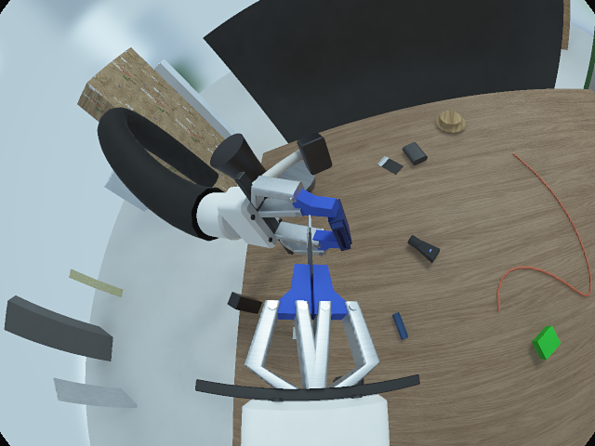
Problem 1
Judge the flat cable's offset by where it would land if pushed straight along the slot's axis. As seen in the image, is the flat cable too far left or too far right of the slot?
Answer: Too far left
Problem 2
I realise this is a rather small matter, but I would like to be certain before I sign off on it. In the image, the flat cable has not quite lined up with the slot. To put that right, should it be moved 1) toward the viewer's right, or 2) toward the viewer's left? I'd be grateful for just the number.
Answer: 1
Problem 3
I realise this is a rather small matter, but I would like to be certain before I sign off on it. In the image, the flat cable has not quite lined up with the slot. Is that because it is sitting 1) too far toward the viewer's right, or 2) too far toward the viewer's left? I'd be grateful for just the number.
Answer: 2
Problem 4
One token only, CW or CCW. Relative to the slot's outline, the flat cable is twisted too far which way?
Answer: CW
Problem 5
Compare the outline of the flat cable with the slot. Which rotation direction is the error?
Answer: Clockwise
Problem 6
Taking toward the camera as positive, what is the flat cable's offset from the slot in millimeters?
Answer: 19.1 mm
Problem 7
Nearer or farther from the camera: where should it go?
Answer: farther
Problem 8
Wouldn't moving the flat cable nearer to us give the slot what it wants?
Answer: No
